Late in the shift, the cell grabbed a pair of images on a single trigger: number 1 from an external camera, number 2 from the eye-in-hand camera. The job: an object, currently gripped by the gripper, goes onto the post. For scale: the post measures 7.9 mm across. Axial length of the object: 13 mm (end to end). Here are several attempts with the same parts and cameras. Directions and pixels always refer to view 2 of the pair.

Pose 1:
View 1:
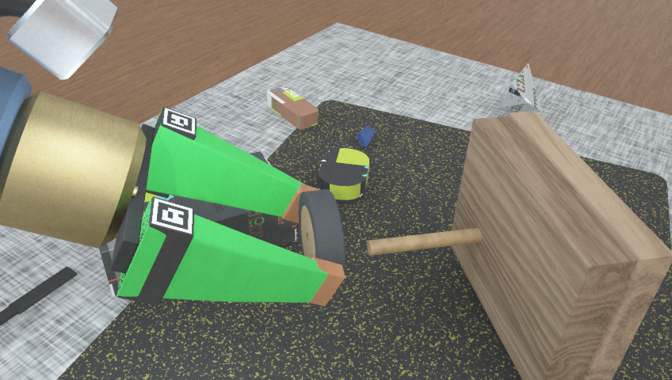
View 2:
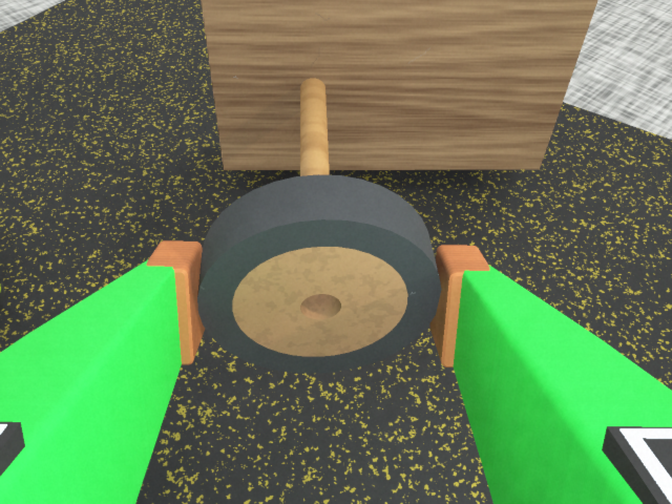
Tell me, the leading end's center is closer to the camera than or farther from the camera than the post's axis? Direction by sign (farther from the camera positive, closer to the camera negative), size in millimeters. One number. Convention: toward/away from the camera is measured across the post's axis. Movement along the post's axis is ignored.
-10
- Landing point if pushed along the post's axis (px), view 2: (315, 199)

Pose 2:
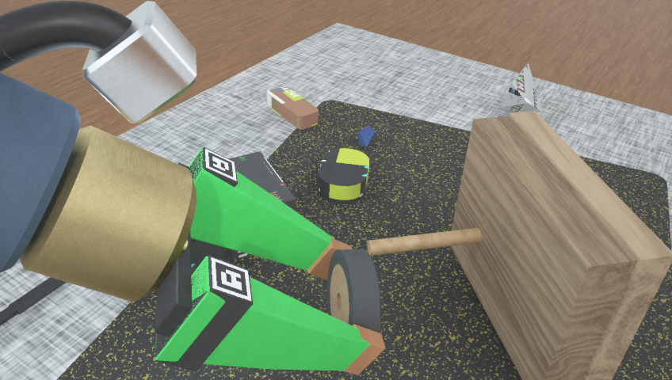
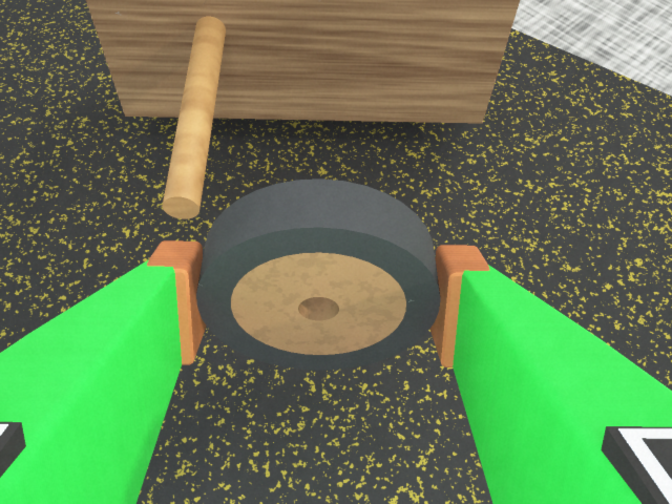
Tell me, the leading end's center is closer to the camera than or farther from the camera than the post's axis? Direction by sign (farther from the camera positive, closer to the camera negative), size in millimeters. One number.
1
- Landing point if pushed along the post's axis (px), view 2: (320, 224)

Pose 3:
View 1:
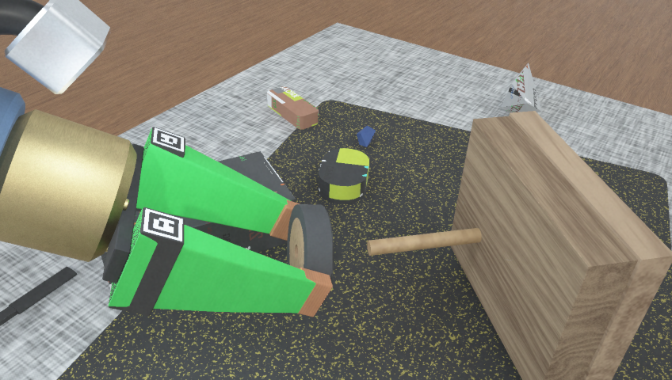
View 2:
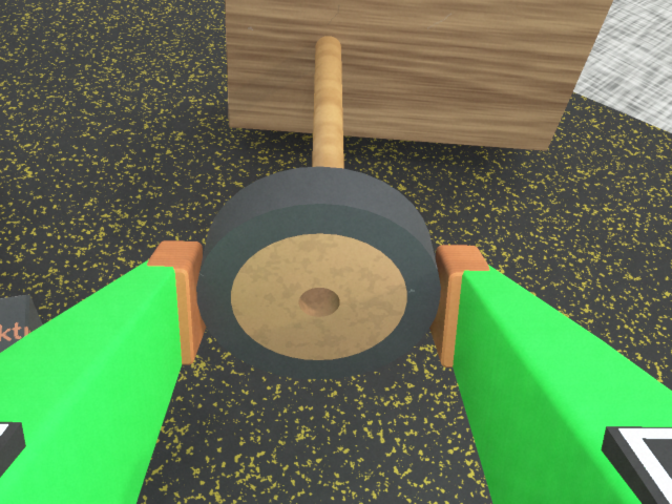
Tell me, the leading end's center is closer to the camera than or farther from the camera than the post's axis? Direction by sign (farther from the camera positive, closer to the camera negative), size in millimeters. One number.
1
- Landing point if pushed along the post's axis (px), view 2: (320, 183)

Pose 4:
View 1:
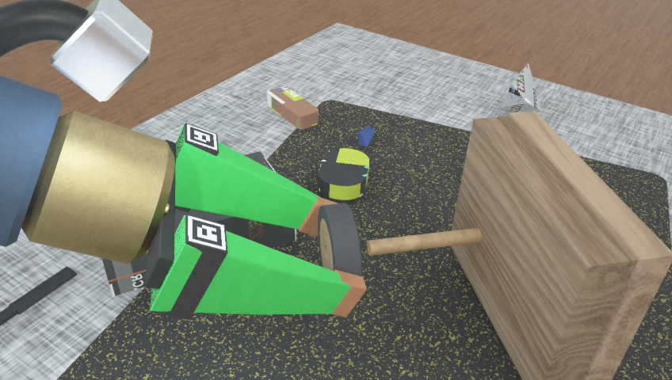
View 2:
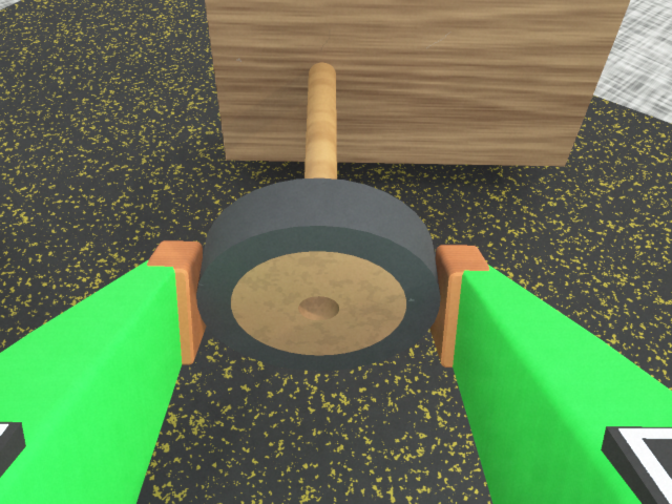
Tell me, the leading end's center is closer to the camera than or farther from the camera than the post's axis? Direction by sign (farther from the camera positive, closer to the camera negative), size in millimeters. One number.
0
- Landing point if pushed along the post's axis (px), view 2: (320, 227)
